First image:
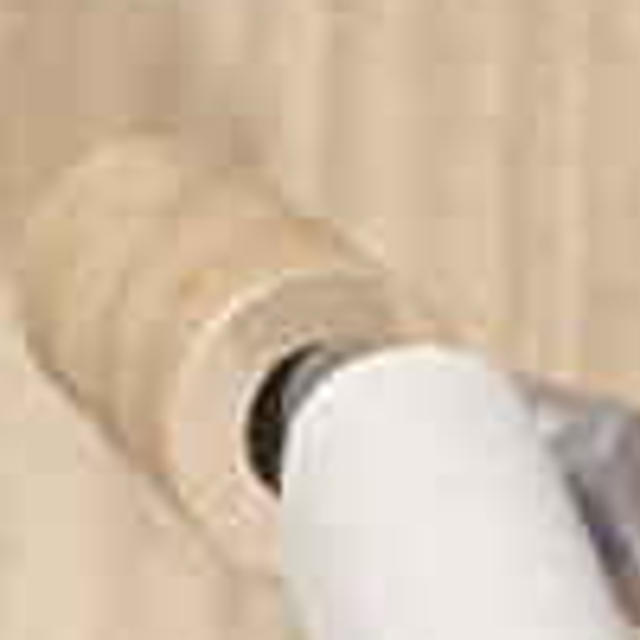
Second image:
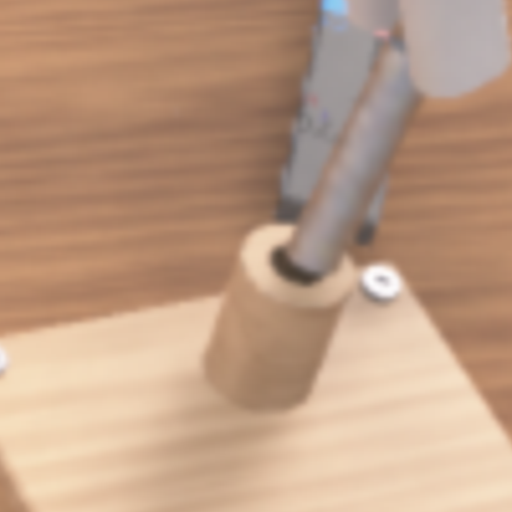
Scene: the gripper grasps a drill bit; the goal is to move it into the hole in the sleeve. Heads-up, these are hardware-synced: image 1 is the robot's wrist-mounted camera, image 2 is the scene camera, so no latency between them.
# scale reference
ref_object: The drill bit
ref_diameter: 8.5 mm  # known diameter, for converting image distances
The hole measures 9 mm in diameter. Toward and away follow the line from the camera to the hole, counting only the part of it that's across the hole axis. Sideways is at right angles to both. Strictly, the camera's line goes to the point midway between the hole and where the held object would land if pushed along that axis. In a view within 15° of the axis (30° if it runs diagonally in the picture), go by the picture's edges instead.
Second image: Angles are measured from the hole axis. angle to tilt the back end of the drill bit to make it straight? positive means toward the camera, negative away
+18°
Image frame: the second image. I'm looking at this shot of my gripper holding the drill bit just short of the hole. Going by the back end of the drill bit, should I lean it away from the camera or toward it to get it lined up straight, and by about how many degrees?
Toward the camera, 18°
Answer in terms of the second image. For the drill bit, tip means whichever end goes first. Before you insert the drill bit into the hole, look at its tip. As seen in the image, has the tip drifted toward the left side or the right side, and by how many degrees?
The left side, 5 degrees
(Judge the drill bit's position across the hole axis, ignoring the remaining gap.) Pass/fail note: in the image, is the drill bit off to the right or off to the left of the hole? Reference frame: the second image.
Off to the right
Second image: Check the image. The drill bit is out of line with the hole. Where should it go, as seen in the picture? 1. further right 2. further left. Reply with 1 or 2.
2
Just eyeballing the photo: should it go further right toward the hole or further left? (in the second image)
It should go further left.
